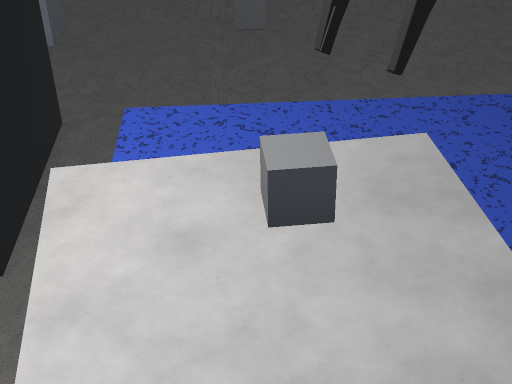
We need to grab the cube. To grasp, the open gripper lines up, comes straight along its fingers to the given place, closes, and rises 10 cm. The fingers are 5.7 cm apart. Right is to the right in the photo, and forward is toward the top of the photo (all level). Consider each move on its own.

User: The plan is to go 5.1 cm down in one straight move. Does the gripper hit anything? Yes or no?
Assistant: No

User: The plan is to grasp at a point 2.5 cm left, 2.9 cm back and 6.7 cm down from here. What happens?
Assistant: It slips out as the fingers close.

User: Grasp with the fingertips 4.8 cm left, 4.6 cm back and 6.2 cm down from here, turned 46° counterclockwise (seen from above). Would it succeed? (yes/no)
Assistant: yes
